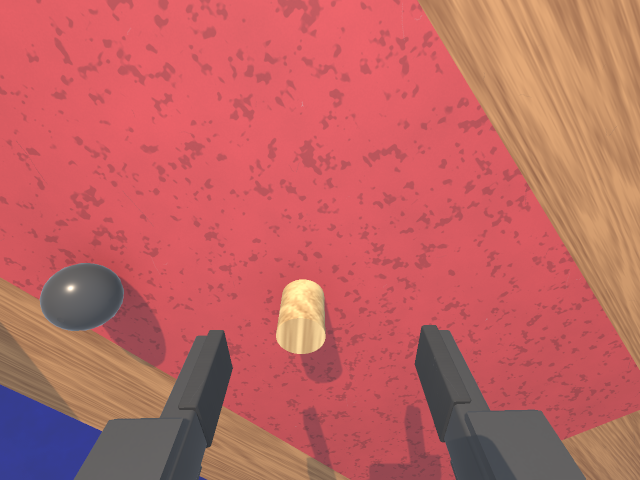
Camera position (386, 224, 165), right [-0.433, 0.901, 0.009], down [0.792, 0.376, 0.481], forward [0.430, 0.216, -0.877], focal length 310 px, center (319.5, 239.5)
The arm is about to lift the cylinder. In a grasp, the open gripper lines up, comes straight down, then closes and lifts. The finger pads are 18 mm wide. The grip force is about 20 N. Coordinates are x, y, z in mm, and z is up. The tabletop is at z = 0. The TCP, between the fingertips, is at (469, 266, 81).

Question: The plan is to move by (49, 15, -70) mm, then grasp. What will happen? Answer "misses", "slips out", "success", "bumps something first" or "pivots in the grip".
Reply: success
